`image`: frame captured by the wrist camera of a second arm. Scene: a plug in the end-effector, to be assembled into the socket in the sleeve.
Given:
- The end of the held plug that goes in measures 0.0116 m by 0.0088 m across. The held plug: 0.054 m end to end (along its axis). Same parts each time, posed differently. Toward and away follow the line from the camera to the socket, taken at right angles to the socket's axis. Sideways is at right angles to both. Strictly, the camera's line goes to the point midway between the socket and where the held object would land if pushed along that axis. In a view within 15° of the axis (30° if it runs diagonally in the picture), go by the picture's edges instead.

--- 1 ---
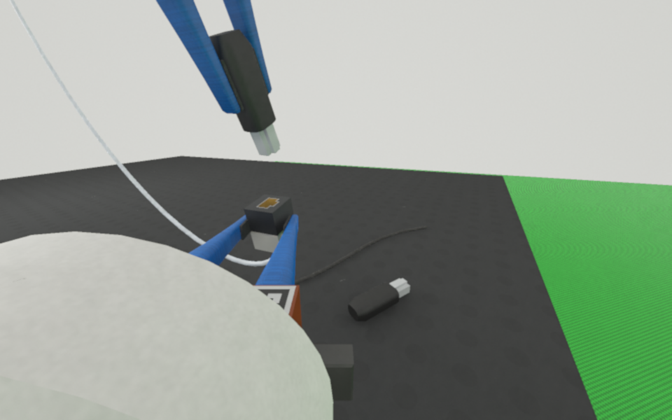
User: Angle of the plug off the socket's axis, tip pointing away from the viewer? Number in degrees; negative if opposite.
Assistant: 13
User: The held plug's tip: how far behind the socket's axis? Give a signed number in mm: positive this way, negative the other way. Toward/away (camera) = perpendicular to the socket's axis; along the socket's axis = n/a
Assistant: 1.7
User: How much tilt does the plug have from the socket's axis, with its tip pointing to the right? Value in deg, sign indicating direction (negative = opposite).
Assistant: 10
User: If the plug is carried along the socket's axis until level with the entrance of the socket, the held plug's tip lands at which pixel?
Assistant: [279, 199]

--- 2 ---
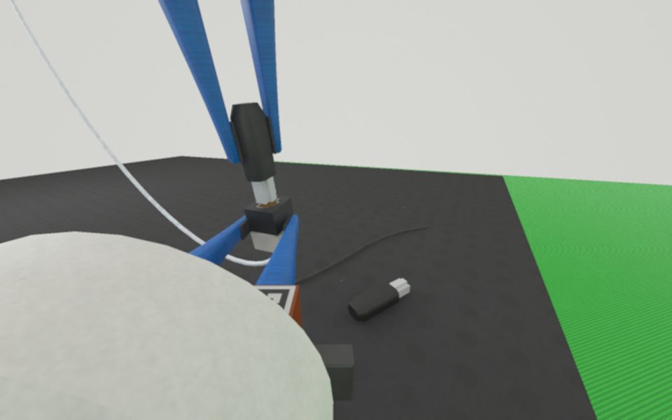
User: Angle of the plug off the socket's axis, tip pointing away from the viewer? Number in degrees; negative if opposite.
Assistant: 0
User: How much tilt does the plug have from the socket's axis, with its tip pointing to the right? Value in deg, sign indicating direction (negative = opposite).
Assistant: 0
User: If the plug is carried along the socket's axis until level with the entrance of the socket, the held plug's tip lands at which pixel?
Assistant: [267, 202]

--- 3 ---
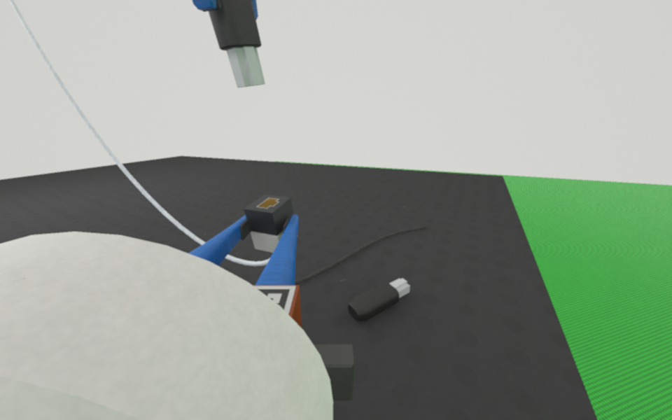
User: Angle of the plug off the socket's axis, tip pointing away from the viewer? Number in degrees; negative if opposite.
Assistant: 1
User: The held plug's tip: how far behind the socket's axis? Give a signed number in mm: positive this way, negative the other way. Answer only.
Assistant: -2.5
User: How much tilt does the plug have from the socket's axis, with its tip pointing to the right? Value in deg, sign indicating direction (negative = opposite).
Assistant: 4
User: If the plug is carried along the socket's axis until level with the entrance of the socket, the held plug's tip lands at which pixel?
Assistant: [276, 203]

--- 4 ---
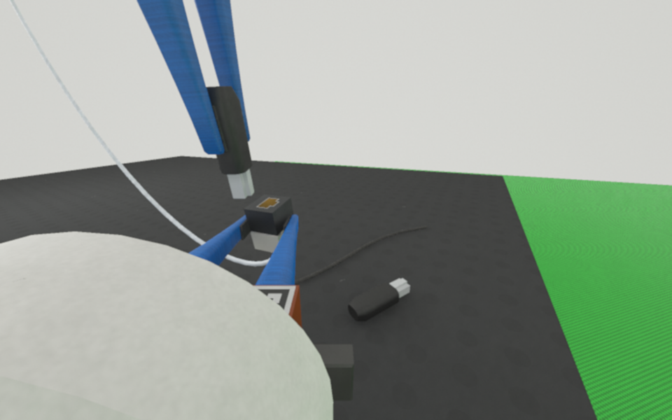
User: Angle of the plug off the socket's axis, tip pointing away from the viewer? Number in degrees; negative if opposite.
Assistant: 2
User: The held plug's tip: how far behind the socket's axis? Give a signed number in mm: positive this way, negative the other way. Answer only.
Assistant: -3.6
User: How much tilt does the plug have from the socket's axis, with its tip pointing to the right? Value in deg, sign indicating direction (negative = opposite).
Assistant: -2
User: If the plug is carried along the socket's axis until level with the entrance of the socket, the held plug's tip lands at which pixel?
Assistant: [247, 210]

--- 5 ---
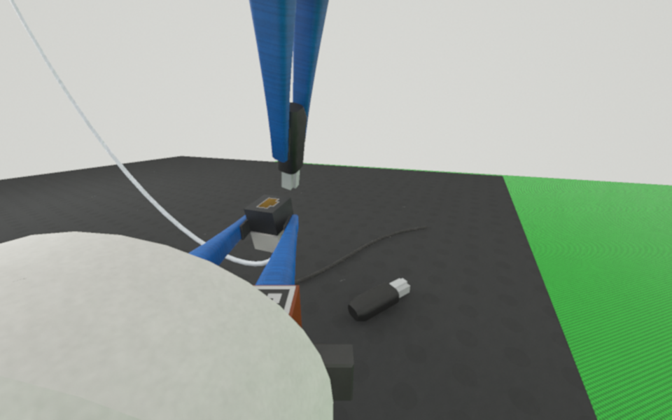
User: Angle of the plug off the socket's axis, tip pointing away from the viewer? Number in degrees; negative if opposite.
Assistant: 20
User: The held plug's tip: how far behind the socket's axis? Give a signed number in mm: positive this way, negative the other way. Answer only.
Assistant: 19.9
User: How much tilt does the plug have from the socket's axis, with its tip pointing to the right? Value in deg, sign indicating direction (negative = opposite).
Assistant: -8
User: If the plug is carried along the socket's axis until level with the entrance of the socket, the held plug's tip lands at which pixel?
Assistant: [290, 187]

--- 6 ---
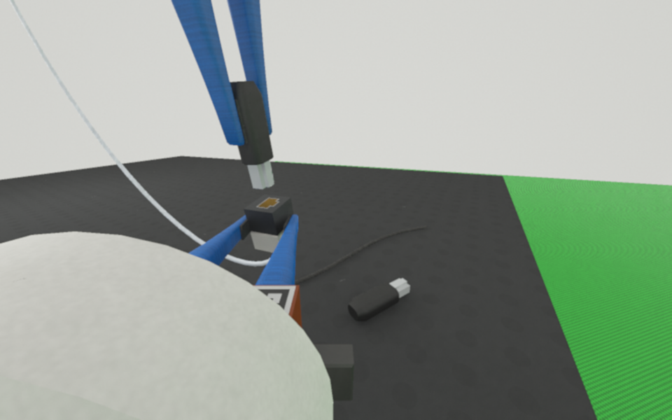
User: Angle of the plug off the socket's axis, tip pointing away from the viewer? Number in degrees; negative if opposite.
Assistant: 0
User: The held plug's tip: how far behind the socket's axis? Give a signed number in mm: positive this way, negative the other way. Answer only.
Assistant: 0.0
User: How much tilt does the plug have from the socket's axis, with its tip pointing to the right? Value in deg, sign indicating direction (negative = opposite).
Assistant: 0
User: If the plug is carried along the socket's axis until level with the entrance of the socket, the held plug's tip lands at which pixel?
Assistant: [268, 202]

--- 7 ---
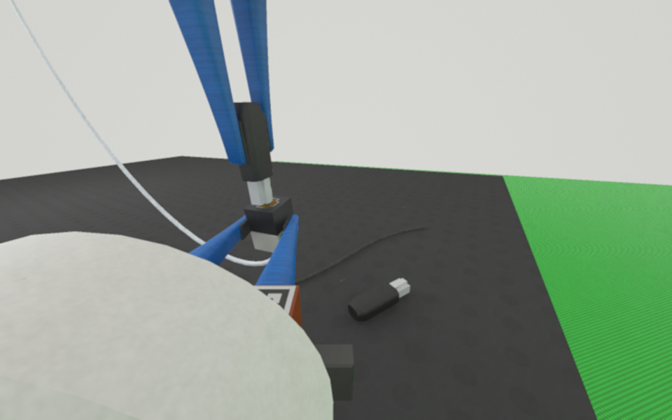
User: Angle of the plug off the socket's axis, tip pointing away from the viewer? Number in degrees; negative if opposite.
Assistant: -3
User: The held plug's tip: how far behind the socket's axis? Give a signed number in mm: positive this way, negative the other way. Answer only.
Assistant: -3.0
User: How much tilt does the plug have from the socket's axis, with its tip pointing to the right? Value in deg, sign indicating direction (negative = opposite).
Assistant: -3
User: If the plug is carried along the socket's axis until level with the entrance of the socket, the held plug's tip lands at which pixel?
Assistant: [263, 206]
